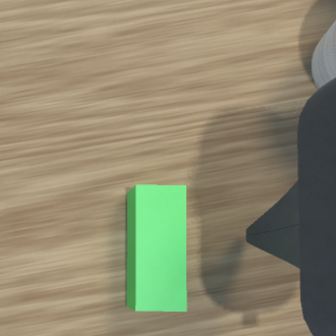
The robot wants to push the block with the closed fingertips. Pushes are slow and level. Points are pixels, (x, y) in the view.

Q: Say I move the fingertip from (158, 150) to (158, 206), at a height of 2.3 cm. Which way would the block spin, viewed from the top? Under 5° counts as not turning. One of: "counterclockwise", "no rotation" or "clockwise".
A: no rotation
